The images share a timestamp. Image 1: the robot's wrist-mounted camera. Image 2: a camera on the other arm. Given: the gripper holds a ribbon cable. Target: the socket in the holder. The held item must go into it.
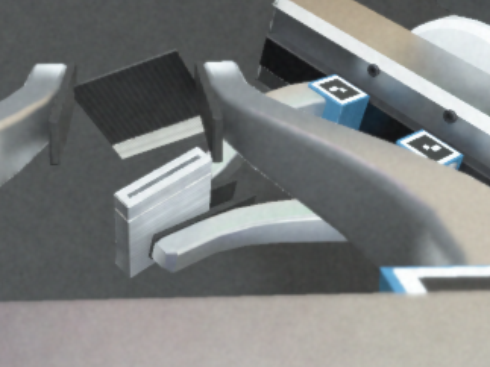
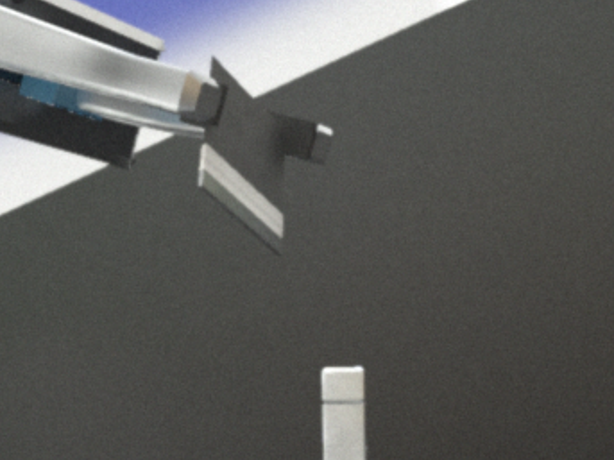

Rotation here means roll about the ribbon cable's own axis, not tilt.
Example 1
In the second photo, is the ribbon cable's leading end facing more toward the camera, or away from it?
Toward
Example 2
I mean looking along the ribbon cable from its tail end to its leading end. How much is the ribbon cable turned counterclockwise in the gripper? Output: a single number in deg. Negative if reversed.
7
